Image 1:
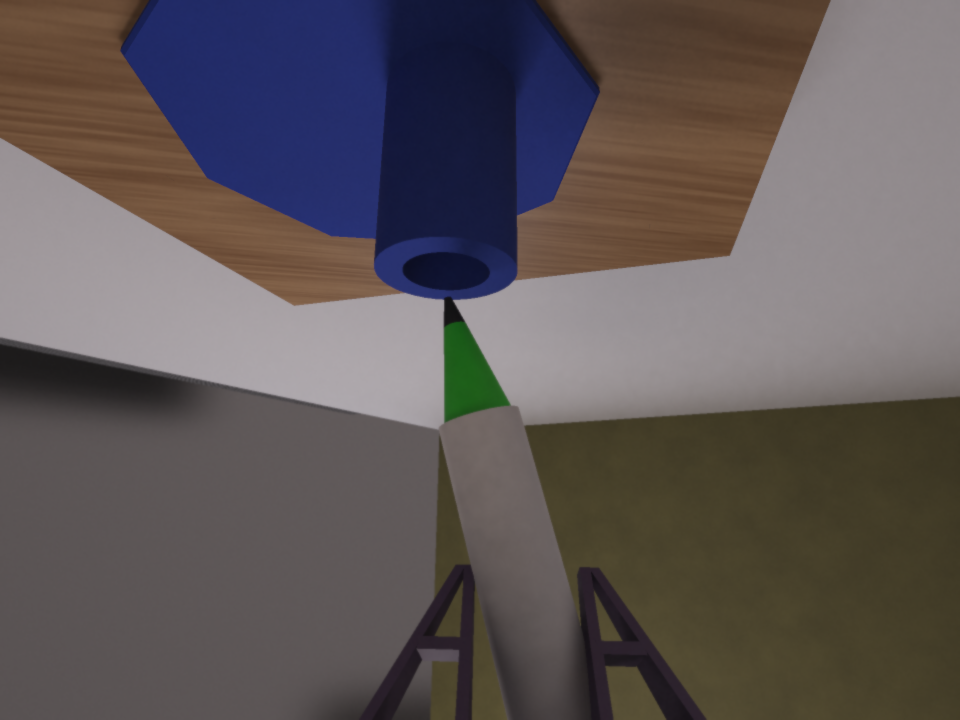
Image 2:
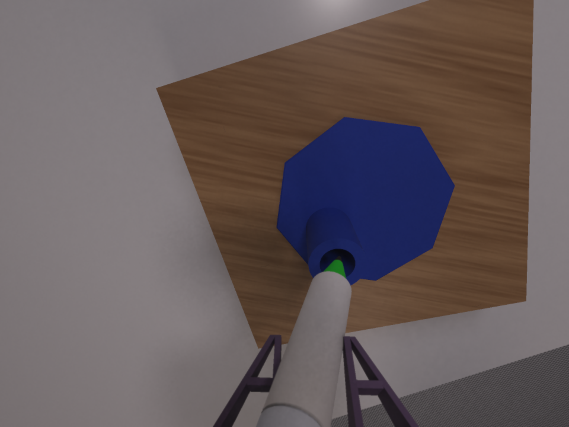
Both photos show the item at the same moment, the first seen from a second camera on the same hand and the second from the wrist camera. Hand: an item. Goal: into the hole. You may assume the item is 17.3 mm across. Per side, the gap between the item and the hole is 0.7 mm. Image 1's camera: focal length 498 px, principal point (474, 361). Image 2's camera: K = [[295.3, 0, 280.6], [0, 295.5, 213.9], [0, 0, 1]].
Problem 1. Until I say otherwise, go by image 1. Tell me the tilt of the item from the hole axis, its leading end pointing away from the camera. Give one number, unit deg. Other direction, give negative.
1

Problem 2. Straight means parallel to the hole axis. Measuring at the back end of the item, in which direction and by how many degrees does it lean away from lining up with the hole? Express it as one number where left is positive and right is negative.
-15°

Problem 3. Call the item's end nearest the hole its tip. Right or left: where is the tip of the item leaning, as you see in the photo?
left

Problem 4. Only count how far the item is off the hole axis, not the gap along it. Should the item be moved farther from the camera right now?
No

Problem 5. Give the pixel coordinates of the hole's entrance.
(446, 272)

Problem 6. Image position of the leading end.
(447, 298)

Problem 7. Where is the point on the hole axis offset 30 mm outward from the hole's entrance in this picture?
(442, 411)

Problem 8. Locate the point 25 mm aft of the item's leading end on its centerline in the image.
(475, 404)

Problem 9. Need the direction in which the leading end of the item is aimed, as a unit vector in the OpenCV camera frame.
[-0.25, -0.93, 0.26]

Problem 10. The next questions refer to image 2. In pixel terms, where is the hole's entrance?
(337, 264)

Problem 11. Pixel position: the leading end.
(339, 257)

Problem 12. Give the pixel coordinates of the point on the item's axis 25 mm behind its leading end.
(331, 285)

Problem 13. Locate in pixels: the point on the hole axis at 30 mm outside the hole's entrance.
(346, 300)

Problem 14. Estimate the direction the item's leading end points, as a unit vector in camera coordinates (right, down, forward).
[0.30, -0.35, 0.89]

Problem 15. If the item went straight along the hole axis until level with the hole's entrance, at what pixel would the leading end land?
(338, 254)

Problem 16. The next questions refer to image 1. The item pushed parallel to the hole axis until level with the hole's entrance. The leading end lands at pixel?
(448, 284)
